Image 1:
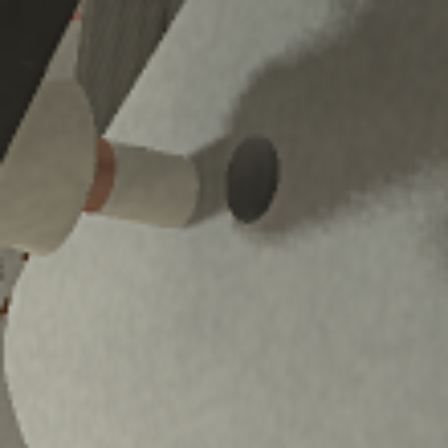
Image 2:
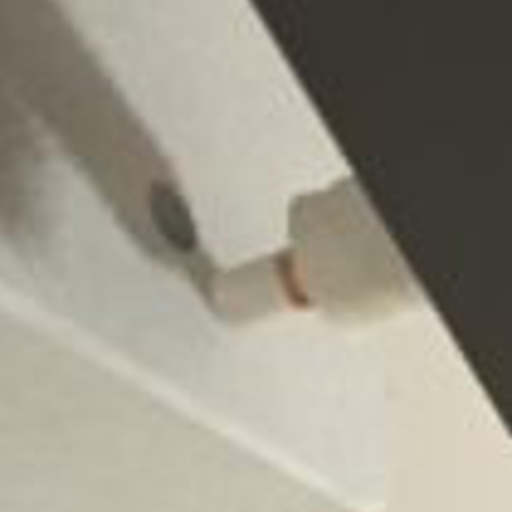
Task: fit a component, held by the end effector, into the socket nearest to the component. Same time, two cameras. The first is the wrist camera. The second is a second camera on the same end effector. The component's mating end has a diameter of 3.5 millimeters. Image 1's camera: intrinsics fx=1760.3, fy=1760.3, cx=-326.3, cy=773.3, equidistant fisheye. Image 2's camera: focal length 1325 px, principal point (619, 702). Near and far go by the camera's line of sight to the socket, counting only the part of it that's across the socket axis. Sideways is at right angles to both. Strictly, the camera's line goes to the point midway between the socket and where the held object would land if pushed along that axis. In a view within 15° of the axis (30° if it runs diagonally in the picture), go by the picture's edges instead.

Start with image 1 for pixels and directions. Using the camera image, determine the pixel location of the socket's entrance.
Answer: (251, 178)

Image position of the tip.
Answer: (179, 193)

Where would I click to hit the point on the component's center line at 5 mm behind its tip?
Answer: (85, 173)

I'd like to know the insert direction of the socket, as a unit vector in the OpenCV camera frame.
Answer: [0.95, 0.01, 0.31]

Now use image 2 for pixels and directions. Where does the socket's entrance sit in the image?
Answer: (172, 217)

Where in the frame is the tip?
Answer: (229, 302)

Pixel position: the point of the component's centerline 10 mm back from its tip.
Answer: (379, 249)

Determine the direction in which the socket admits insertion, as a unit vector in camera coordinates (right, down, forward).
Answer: [-0.92, 0.24, 0.32]

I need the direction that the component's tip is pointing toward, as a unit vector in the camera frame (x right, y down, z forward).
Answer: [-0.93, 0.20, 0.32]

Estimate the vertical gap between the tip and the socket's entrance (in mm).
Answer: 0.2 mm

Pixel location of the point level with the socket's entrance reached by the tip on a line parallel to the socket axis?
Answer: (226, 304)

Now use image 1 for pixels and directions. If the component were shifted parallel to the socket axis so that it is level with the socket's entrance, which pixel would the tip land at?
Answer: (183, 193)

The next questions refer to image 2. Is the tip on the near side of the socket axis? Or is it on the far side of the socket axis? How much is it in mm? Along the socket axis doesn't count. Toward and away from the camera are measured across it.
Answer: far side, 1.1 mm

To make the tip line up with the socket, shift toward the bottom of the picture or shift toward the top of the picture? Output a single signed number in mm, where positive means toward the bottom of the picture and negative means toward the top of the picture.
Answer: -5.3

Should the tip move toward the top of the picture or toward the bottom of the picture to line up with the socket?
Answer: up
